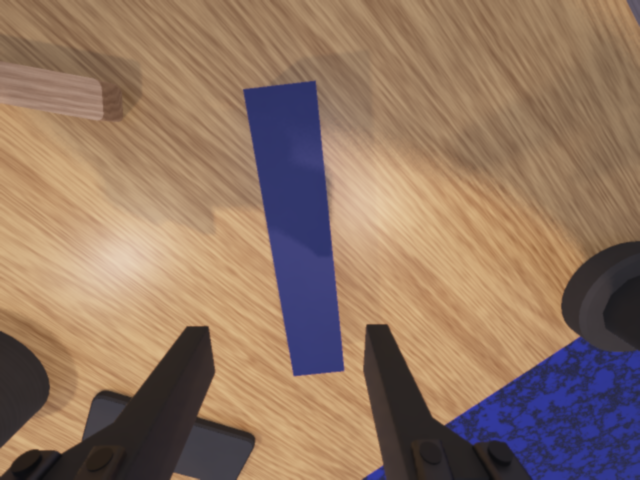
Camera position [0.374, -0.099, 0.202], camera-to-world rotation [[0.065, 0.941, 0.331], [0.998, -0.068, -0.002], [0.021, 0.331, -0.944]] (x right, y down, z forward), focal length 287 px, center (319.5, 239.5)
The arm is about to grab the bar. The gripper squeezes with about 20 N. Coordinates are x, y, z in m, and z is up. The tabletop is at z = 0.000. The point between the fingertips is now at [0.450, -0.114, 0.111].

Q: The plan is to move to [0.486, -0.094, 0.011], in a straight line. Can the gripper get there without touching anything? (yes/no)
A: no

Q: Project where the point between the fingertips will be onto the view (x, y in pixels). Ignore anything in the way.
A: [330, 295]
